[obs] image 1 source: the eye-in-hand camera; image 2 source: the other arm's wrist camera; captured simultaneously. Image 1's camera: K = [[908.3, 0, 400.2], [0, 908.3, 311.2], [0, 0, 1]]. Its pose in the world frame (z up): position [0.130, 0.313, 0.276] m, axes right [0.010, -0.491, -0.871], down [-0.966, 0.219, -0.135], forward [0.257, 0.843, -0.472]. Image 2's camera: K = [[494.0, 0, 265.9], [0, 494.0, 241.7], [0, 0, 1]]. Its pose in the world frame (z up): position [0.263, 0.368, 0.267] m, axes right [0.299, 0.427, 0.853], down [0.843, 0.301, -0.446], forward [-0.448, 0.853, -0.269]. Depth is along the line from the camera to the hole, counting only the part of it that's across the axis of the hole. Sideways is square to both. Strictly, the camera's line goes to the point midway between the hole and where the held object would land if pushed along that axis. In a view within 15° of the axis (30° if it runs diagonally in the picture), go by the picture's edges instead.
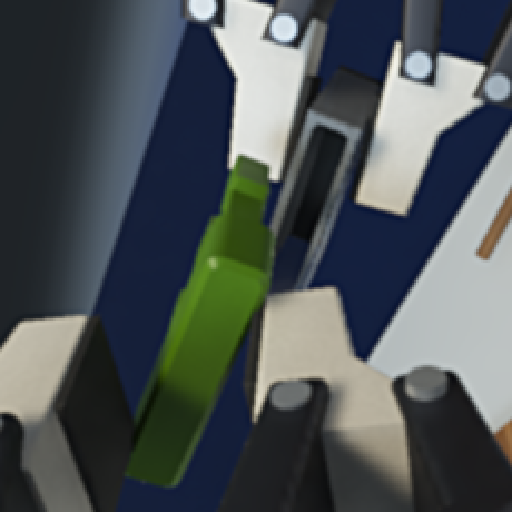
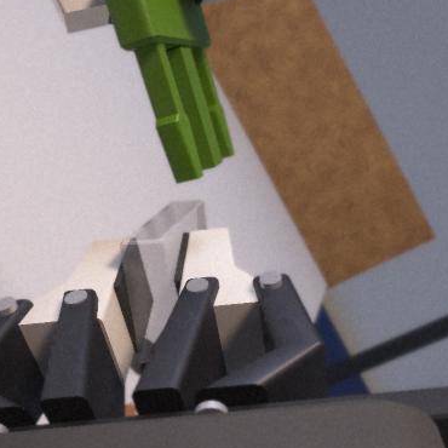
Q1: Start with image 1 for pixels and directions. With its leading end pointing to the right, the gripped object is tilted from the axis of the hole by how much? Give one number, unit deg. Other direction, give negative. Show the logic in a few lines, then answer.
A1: Leading end at (221, 237)
30 mm back along its center line: (202, 328)
If it were straight, that would be at (166, 317)
The difference has a component of 36.5 px to the right
At about 6.67 px/mm, that's 36.5 / 6.67 = 5.5 mm
Its tail end leans asin(5.5 / 30) = 11° that way, so its leading end points to the left
Answer: -11
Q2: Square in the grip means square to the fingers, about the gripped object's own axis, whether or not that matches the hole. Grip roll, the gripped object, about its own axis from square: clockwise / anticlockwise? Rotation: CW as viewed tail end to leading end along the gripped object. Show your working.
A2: Across its leading end, its midline runs from (205, 231) to (237, 243)
Square in the fingers, that would run from (205, 239) to (238, 235)
So it's rolled about 31° clockwise
Answer: Clockwise
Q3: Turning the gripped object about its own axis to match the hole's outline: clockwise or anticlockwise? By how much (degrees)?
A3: 5 deg anticlockwise
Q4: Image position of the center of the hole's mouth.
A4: (301, 217)
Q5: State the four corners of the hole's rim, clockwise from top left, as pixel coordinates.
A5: (314, 121), (350, 135), (289, 304), (257, 291)
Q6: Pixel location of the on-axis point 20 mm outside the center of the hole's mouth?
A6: (277, 262)
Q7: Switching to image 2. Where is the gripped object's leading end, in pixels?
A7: (208, 167)
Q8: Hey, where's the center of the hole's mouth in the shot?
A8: (167, 218)
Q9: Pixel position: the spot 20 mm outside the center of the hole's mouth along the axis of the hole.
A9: (157, 140)
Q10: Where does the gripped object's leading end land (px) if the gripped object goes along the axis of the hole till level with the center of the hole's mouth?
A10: (213, 212)
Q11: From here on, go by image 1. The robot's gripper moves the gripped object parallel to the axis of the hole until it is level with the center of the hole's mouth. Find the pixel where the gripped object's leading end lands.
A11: (239, 211)
